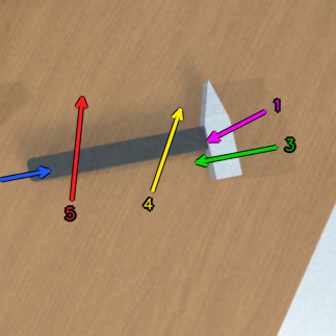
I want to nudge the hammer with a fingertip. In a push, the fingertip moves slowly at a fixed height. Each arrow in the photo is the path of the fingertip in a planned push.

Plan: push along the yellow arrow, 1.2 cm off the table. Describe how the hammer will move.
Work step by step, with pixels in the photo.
The push goes from (152, 190) to (180, 110).
In the photo, it goes mostly up.
The center of mass is at (207, 140).
The push's line passes left of the center of mass.
Pushing up, left of the center of mass, turns it clockwise.
Answer: It slides, and turns clockwise by about 60° (seen from above).
